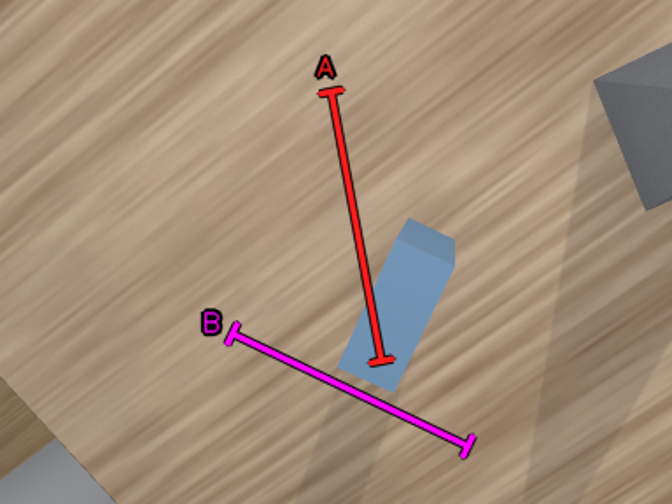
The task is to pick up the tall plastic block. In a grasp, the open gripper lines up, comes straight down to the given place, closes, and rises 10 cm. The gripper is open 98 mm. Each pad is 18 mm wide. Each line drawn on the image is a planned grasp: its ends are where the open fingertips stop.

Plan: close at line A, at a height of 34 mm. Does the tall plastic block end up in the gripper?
No
